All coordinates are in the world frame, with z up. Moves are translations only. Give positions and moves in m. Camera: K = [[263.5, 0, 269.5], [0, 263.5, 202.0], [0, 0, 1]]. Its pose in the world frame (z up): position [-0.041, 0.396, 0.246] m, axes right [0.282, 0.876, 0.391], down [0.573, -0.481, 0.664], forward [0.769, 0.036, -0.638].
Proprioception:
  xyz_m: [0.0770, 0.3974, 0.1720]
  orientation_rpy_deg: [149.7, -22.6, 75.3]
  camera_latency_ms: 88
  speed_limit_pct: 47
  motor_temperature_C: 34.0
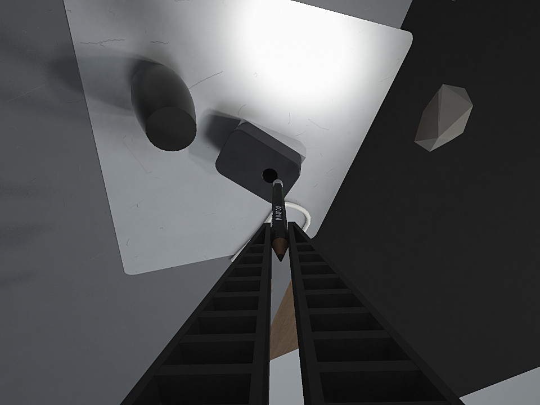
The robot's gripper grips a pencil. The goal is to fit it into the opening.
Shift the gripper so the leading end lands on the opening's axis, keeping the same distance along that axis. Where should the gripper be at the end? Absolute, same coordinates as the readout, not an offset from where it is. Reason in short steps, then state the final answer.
Now at [0.0770, 0.3974, 0.1720]
Move by [-0.0035, -0.0074, -0.0053]
x: 0.0770 - 0.0035 = 0.0735
y: 0.3974 - 0.0074 = 0.3900
z: 0.1720 - 0.0053 = 0.1667
So: [0.0735, 0.3900, 0.1667]
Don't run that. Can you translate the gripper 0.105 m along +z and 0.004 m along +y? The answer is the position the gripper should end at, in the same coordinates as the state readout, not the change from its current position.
[0.0770, 0.4014, 0.2770]
